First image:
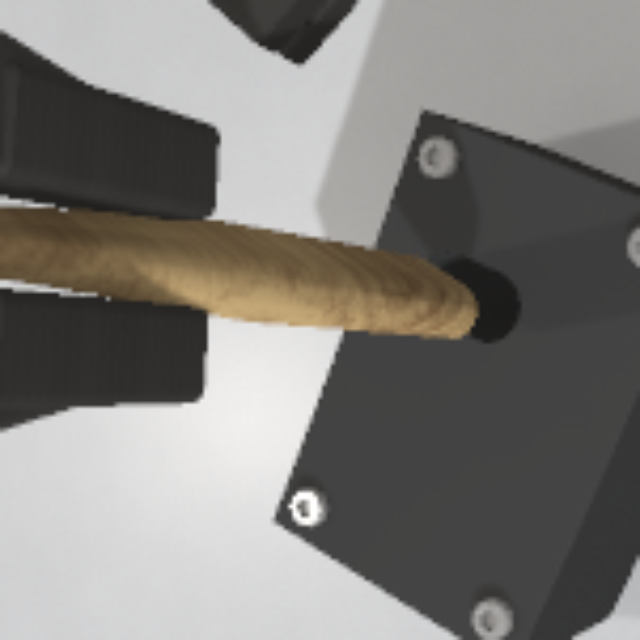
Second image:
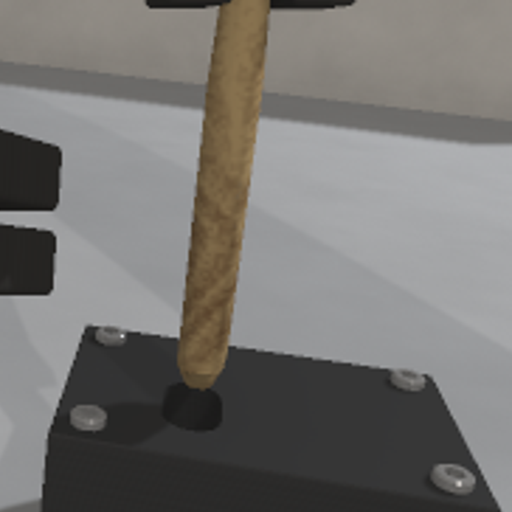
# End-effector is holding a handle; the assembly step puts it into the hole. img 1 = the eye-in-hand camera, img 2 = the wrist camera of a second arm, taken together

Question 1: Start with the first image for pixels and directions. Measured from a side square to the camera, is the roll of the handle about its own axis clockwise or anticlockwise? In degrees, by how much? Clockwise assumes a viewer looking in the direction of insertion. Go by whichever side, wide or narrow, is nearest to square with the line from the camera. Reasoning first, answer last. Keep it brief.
Across its leading end, its midline runs from [437, 312] to [453, 284]
Square to the camera, that would run from [443, 314] to [447, 282]
So it's rolled about 23° clockwise
=> 23° clockwise

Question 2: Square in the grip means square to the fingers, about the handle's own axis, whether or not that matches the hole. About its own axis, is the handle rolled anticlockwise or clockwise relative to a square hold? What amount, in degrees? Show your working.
Across its leading end, its midline runs from [437, 312] to [453, 284]
Square in the fingers, that would run from [444, 315] to [446, 282]
So it's rolled about 28° clockwise
=> 28° clockwise

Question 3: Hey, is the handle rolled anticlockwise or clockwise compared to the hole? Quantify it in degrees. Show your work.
Across its leading end, its midline runs from [437, 312] to [453, 284]
Matched to the hole, that would run from [439, 313] to [451, 283]
So it's rolled about 7° clockwise
=> 7° clockwise

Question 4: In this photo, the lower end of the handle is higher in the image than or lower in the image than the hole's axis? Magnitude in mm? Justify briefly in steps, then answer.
Leading end at [445, 298], hole at [466, 296]
Gap along the axis ≈ 5.6 mm
Pushed straight in, it lands at [463, 299]
Its miss has a component of 3.4 px toward the bottom of the picture
Scale that way ≈ 7.36 px/mm
Offset = 3.4 / 7.36 = 0.5 mm
=> 0.5 mm lower
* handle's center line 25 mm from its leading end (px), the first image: [348, 285]
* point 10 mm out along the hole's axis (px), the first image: [432, 294]
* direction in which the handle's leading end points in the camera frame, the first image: [0.65, 0.01, 0.76]
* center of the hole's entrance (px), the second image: [191, 405]
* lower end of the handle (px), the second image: [200, 377]
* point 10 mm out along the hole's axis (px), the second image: [200, 351]
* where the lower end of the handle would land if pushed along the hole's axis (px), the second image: [195, 407]
